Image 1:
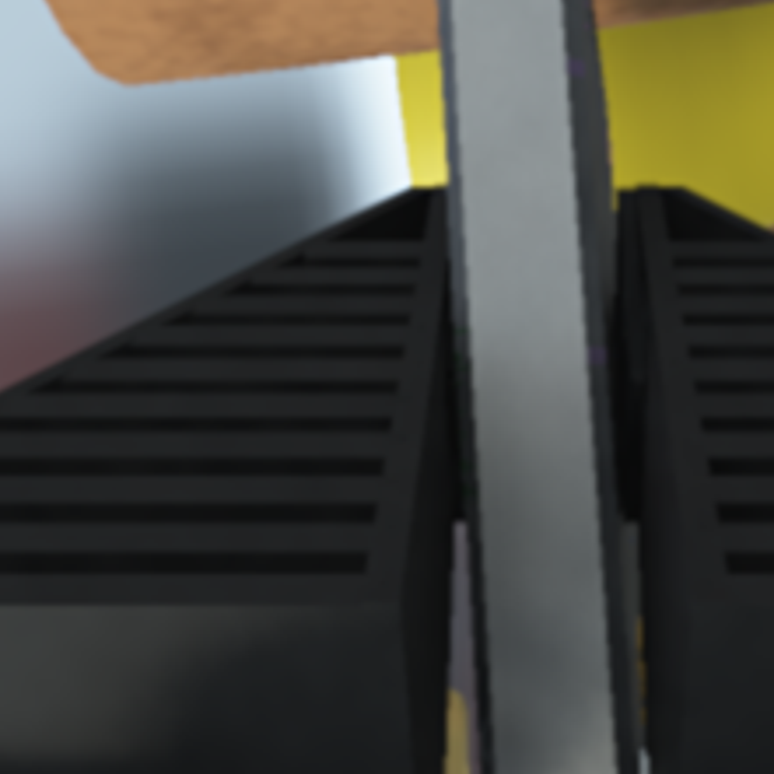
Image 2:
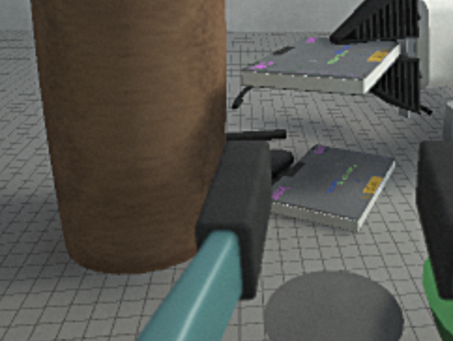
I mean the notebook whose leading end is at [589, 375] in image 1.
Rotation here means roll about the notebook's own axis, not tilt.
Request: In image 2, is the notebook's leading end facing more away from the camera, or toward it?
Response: Toward

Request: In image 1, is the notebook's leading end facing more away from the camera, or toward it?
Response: Away

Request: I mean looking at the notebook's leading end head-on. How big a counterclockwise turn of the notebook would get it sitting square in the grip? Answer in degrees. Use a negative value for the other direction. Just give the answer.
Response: 4

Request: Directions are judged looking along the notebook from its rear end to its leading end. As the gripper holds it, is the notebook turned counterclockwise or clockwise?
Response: Counterclockwise
